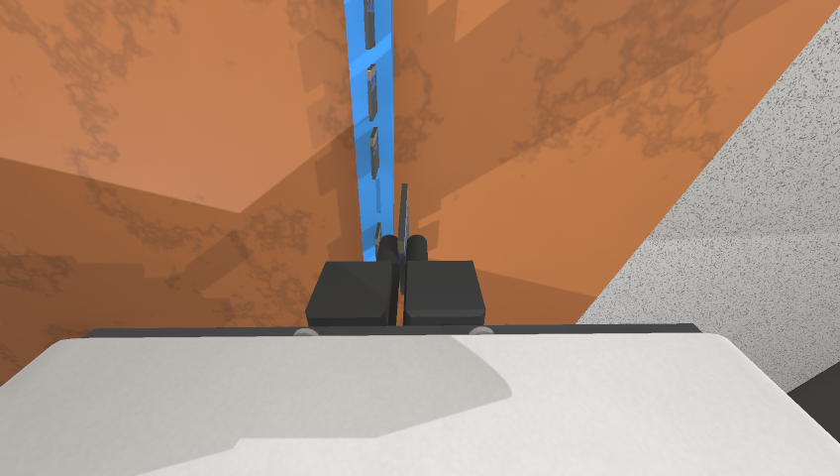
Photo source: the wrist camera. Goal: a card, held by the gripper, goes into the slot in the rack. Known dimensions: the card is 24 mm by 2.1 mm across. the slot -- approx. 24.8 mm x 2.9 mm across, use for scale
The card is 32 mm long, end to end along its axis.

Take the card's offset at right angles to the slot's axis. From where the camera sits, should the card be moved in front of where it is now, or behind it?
behind

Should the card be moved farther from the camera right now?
Yes

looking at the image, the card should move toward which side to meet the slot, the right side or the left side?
the left side

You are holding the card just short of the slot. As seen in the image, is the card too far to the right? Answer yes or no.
Yes

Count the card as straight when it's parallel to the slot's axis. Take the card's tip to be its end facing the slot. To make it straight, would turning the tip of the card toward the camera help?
No

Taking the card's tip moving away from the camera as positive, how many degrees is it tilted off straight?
-6°
